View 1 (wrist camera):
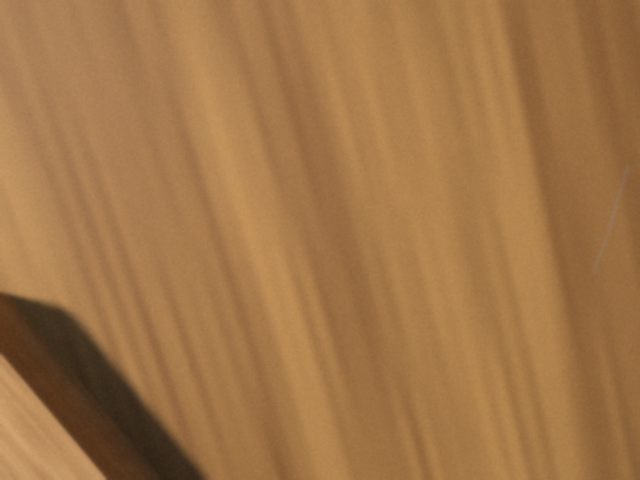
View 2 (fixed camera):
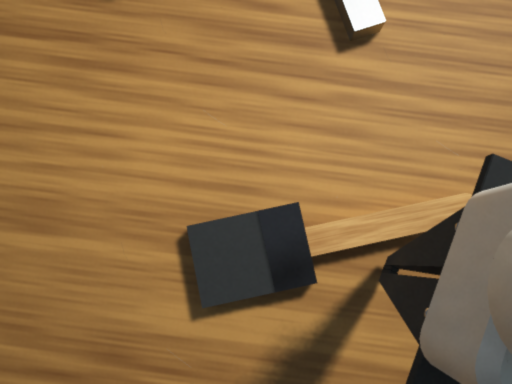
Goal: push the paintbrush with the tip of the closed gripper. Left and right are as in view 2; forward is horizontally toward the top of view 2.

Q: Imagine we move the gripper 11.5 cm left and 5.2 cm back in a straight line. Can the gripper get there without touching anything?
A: Yes
